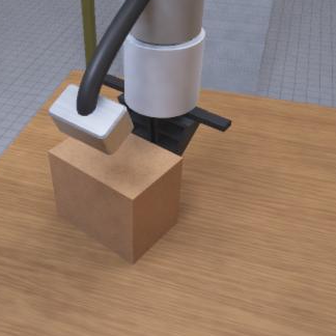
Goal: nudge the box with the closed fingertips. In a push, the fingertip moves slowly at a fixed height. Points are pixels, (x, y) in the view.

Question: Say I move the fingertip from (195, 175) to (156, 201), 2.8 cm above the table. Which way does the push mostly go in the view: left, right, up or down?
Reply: left

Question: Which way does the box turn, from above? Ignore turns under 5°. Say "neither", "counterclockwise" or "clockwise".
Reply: clockwise
